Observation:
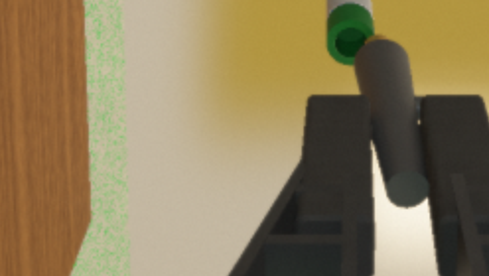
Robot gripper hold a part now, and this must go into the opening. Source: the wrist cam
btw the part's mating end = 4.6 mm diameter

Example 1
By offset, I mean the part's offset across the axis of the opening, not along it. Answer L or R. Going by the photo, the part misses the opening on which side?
R
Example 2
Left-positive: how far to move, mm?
4.3 mm
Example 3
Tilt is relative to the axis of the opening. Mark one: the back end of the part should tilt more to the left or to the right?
left
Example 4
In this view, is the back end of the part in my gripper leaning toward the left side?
No
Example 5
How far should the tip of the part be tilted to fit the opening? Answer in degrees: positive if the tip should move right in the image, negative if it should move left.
+2.1°
